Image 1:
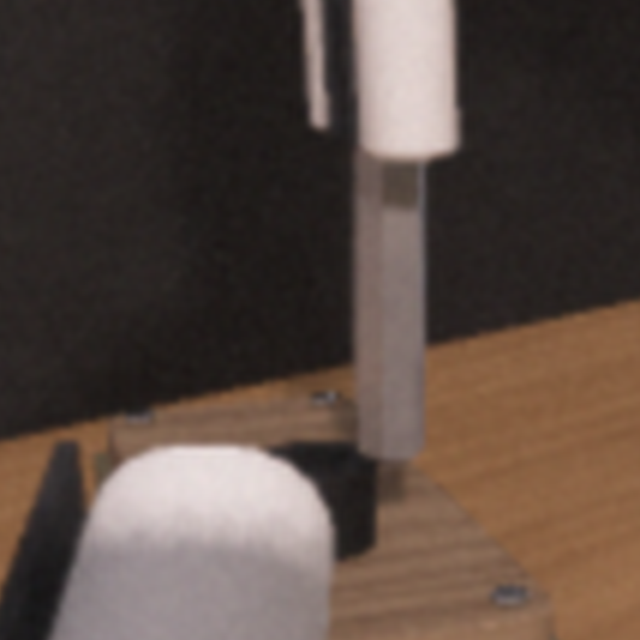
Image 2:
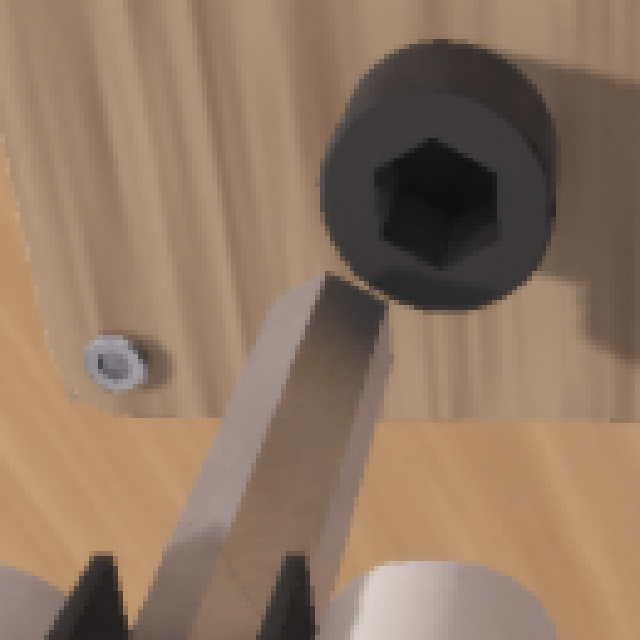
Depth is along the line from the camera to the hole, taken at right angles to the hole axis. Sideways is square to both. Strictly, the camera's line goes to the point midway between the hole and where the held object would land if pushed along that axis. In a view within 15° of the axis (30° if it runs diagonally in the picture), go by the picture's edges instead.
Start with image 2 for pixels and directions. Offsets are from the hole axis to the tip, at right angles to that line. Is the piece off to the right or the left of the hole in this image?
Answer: The left
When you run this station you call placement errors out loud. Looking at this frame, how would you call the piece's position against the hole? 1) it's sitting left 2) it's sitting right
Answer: 1
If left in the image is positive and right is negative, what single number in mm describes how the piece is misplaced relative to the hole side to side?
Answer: +4 mm
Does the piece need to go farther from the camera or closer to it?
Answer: Closer to the camera, by 10 mm.
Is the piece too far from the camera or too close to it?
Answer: Too far from the camera, by 10 mm.
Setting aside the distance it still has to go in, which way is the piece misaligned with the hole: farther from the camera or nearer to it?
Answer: Farther
